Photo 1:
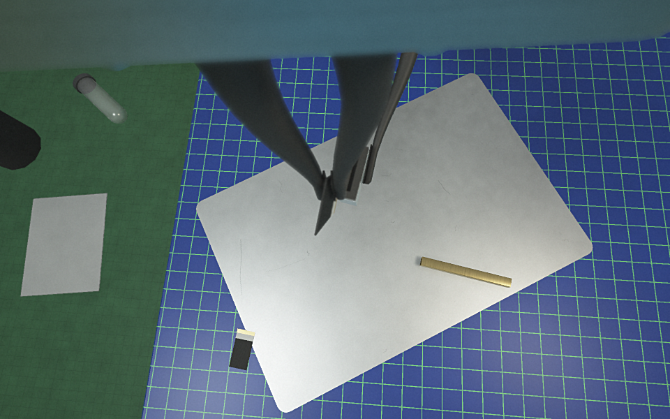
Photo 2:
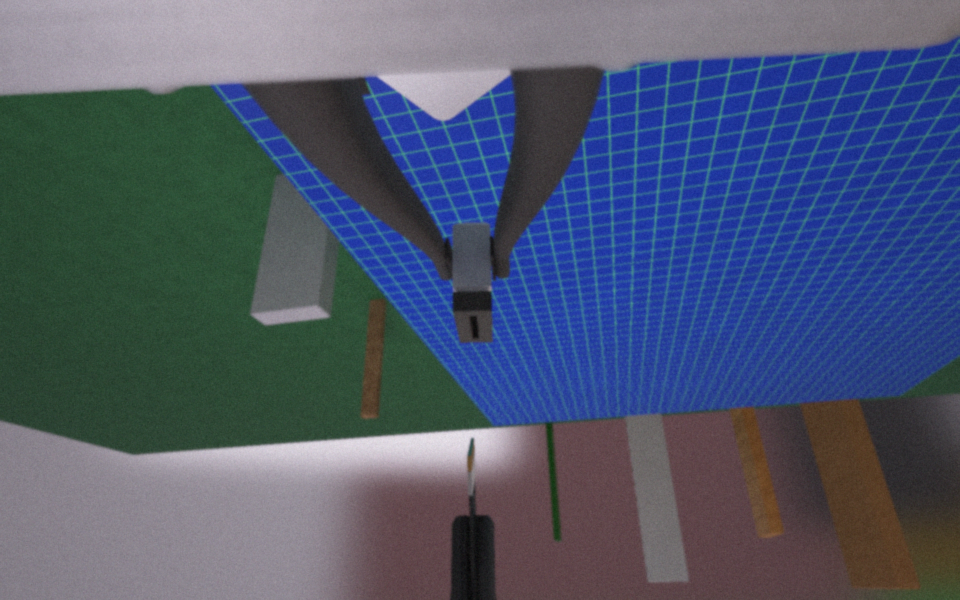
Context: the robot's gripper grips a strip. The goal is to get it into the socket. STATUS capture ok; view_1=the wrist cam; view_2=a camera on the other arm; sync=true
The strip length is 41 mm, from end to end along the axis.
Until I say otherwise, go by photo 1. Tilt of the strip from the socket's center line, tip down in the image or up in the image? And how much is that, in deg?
18 degrees up
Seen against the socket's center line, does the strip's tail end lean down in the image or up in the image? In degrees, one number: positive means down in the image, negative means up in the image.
18
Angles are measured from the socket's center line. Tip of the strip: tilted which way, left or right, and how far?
4° to the right
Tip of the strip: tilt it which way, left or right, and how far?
4° to the left
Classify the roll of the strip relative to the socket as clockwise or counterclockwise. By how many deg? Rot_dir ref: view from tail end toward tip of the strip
1 degree counterclockwise
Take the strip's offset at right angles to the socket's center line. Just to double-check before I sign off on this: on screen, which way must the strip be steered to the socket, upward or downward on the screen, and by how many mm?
Upward, 14.7 mm
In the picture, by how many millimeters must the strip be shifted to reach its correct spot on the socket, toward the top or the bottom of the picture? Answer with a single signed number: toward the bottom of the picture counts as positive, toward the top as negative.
-14.7 mm
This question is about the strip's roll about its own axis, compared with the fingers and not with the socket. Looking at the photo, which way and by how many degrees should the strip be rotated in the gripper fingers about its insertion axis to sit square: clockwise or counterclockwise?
counterclockwise, 14°
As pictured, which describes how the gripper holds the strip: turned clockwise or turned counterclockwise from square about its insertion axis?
It's held turned clockwise from square.
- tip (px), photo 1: [337, 190]
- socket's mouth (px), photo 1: [353, 171]
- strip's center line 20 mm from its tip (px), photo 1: [330, 197]
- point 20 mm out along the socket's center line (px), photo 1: [351, 161]
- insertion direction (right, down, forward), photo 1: [0.08, 0.12, 0.99]
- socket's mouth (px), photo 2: [474, 328]
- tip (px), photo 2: [470, 446]
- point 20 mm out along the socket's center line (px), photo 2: [475, 405]
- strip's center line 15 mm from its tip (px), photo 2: [472, 501]
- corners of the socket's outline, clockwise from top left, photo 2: [469, 316], [476, 316], [479, 338], [472, 339]
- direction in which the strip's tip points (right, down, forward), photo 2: [-0.03, -1.00, 0.01]
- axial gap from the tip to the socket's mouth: 28.5 mm
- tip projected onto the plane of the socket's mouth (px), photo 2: [470, 344]
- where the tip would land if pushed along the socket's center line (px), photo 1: [342, 199]
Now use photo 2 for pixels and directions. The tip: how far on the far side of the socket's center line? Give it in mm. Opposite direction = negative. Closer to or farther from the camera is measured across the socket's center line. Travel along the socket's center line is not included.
15.8
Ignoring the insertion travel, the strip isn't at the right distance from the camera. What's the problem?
It's too far from the camera.
